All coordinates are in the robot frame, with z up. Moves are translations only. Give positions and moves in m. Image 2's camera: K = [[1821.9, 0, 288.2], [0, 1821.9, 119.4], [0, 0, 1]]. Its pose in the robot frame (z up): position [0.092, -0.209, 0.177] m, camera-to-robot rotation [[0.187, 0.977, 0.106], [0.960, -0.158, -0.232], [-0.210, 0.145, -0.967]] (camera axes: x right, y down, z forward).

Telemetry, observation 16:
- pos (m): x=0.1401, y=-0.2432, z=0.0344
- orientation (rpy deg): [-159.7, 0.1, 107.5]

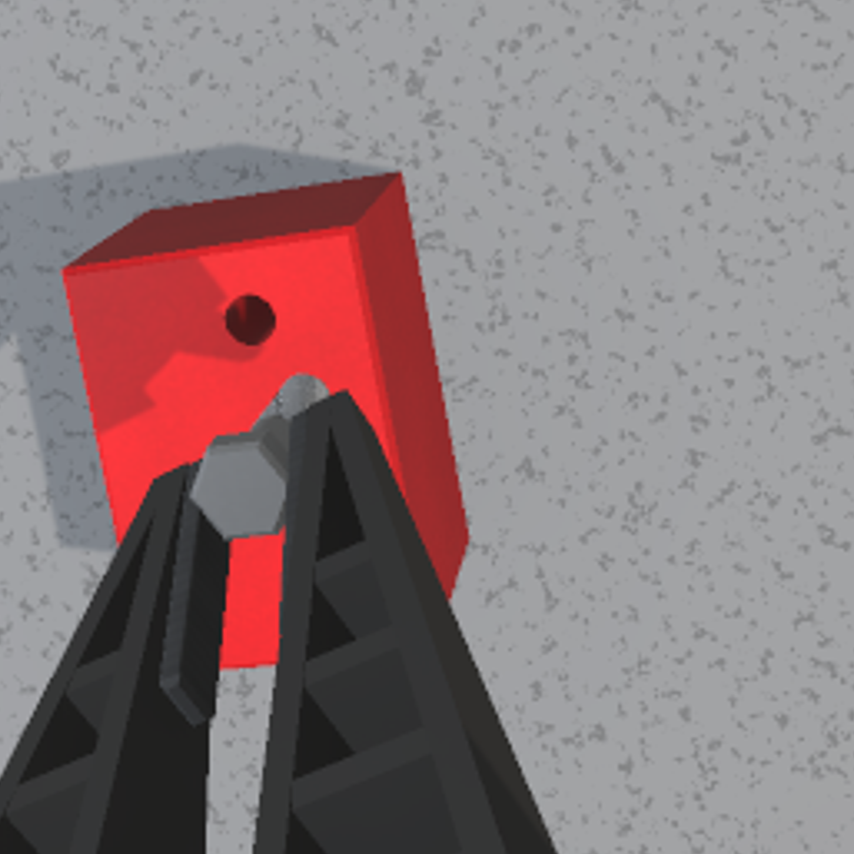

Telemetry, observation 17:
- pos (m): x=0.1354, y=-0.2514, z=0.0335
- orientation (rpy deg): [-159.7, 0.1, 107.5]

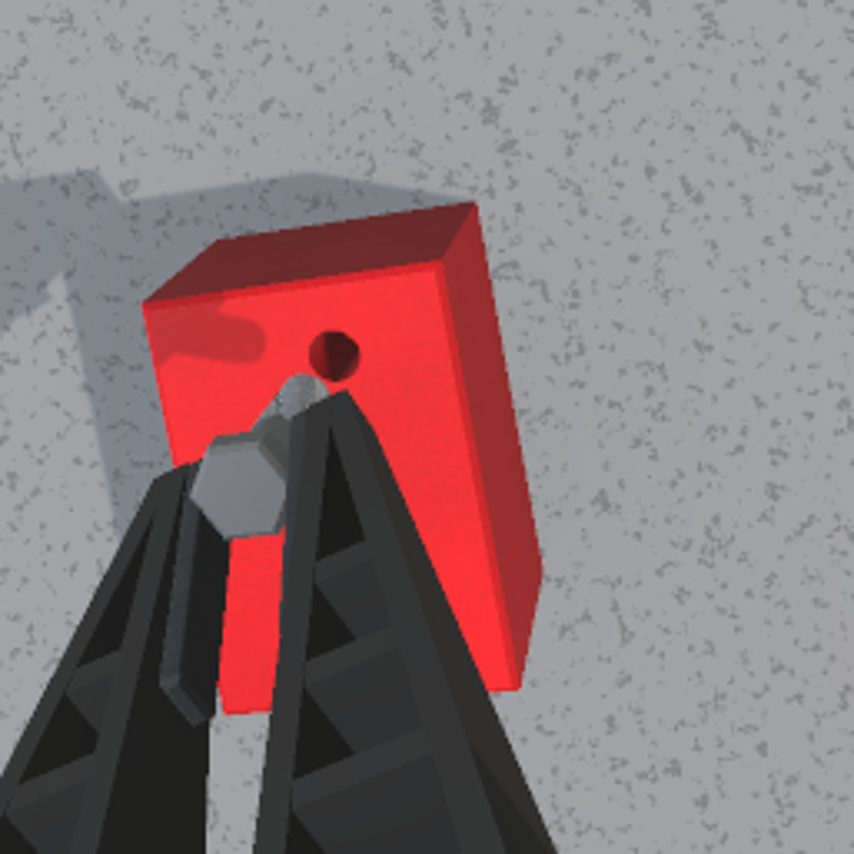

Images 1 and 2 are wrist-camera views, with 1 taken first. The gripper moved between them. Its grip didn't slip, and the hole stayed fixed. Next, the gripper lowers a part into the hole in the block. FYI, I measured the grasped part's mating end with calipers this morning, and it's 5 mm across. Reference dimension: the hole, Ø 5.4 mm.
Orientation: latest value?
[-159.7, 0.1, 107.5]
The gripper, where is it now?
x=0.1354, y=-0.2514, z=0.0335
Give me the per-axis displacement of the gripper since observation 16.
x=-0.0047, y=-0.0082, z=-0.0009
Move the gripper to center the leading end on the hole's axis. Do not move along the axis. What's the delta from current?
x=-0.0001, y=0.0000, z=0.0000
